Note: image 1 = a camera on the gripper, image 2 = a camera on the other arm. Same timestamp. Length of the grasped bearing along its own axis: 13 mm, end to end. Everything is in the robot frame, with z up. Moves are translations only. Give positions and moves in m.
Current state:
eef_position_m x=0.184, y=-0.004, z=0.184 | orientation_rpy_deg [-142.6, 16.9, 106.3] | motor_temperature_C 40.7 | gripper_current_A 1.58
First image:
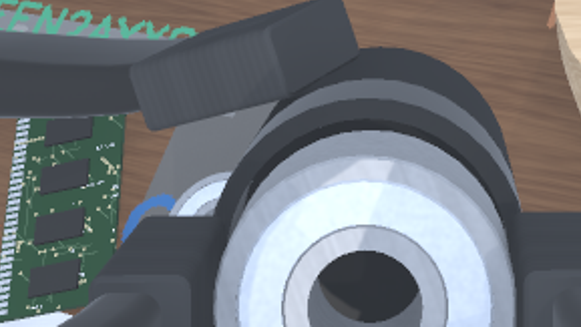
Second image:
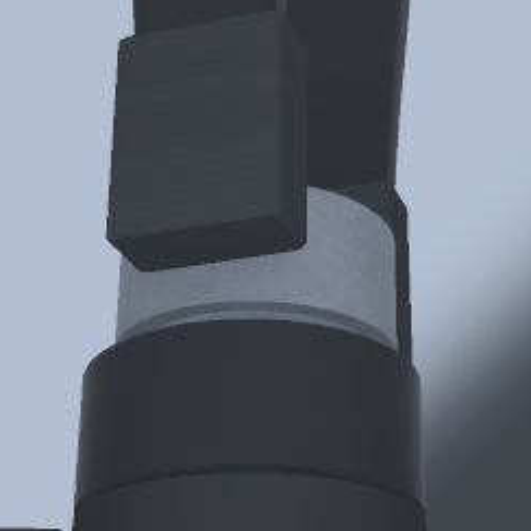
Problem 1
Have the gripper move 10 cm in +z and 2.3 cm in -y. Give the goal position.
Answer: x=0.184, y=-0.027, z=0.284
